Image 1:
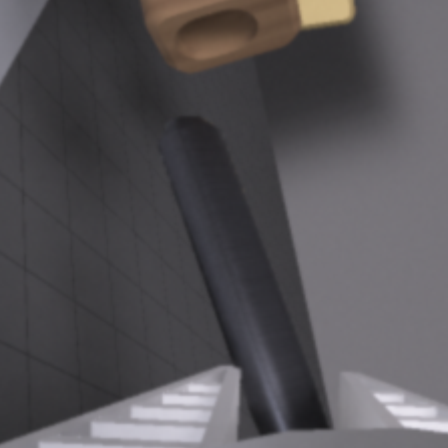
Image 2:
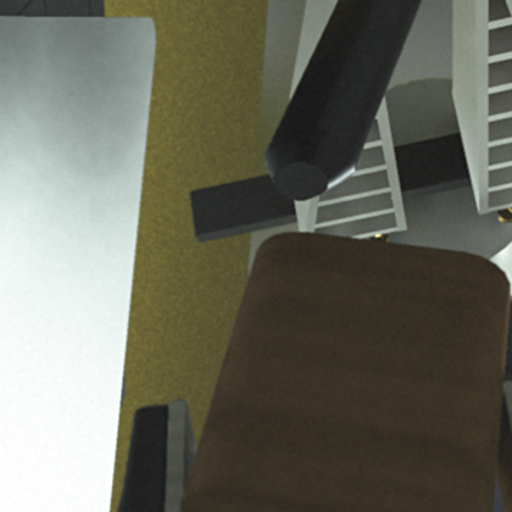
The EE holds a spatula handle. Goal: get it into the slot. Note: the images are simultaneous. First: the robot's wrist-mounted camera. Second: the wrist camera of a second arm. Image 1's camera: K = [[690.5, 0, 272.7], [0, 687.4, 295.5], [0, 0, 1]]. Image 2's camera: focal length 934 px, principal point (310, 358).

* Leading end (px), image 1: (184, 124)
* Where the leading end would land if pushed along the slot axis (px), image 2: (275, 270)
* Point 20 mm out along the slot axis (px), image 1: (236, 119)
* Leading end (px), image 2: (300, 182)
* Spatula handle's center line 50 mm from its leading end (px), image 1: (265, 349)
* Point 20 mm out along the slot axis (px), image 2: (382, 187)
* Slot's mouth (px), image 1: (216, 34)
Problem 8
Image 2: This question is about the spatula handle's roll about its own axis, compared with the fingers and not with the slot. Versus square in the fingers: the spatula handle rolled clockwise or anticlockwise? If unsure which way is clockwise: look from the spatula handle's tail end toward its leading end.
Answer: Clockwise
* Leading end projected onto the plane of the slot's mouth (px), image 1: (170, 57)
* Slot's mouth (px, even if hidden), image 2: (360, 296)
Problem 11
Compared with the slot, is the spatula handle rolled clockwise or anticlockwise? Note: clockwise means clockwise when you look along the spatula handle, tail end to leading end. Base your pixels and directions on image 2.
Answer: Clockwise
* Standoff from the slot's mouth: 16.3 mm
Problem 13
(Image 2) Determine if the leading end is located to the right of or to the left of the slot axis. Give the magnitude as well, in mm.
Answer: Left, 11.2 mm
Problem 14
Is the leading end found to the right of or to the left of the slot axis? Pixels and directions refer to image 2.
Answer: Left
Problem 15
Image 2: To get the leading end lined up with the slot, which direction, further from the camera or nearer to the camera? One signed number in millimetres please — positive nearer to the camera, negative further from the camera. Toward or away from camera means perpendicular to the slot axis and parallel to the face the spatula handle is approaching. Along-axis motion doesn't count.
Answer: -1.0
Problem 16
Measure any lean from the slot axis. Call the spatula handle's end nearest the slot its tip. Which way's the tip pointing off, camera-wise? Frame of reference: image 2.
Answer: Away from the camera.
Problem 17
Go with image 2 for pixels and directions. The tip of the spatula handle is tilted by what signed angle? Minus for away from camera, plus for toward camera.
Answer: -3°
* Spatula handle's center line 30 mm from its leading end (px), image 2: (359, 46)
